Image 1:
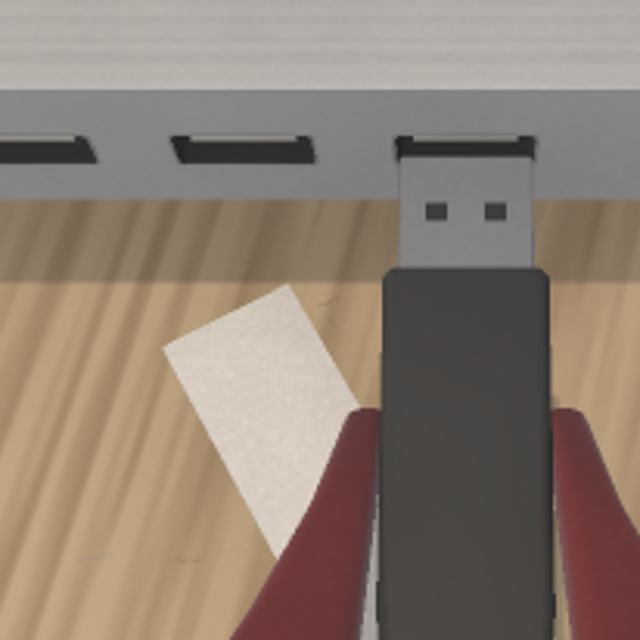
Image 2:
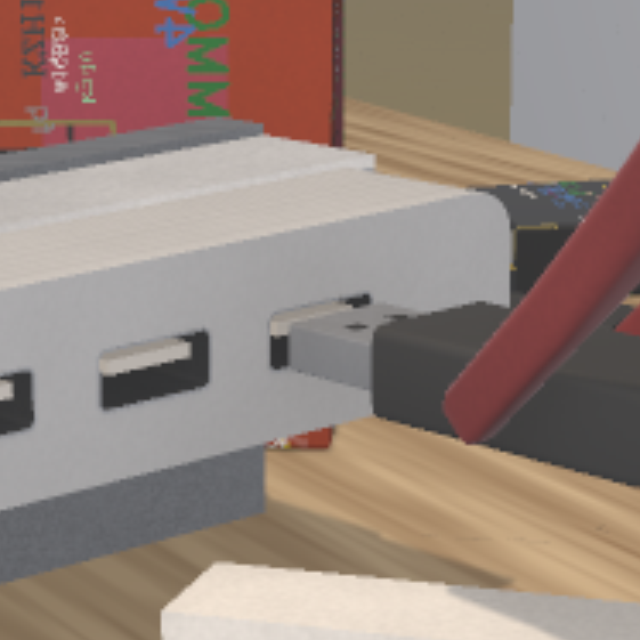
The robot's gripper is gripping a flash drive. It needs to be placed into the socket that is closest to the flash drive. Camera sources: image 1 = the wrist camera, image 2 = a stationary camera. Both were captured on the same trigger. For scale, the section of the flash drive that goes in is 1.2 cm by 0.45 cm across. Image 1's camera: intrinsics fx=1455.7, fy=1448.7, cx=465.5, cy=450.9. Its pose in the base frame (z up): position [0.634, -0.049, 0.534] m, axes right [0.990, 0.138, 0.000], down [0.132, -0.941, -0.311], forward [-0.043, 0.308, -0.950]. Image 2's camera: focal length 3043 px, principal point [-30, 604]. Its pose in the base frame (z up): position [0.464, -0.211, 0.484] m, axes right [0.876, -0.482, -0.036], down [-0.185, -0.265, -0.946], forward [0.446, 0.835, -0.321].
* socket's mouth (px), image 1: [465, 150]
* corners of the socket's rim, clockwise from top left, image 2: [270, 315], [370, 293], [370, 347], [270, 371]
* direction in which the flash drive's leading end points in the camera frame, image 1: [0.00, -0.95, 0.31]
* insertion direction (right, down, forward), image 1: [0.00, -0.95, 0.31]
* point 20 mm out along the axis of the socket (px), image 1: [465, 350]
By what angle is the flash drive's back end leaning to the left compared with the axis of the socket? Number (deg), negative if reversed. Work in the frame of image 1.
0.0
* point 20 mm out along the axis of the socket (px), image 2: [475, 369]
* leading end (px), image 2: [334, 335]
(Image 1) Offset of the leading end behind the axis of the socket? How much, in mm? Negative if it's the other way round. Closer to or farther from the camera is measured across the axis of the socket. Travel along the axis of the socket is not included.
0
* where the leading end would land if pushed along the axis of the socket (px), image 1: [466, 150]
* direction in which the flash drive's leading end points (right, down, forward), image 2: [-0.60, -0.24, 0.77]
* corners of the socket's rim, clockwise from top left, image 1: [394, 135], [536, 135], [533, 164], [397, 164]
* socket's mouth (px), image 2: [321, 331]
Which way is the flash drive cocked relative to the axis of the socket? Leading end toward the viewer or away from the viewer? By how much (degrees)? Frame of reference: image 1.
0.0°
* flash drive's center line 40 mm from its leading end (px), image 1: [465, 592]
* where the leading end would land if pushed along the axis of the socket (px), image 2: [321, 332]
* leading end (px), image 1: [466, 167]
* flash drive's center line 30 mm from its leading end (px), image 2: [575, 394]
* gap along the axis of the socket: 2 mm
